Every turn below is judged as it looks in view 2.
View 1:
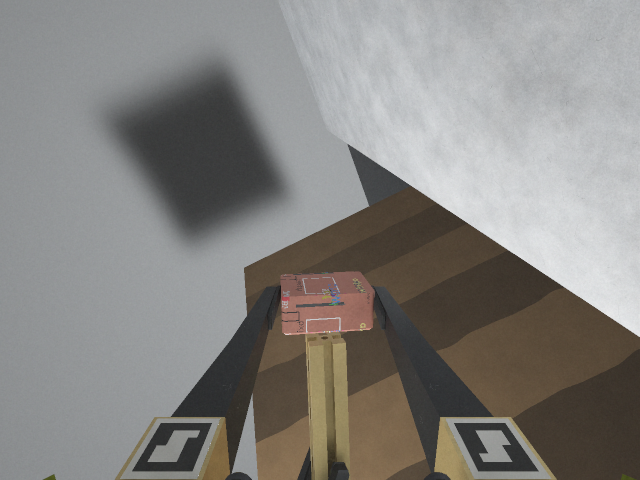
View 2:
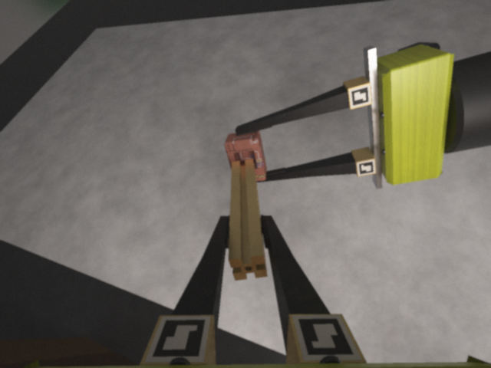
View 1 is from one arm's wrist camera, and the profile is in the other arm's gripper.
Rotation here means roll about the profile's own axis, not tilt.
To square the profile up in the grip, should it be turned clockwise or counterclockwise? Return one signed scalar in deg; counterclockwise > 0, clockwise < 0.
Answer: -10.0
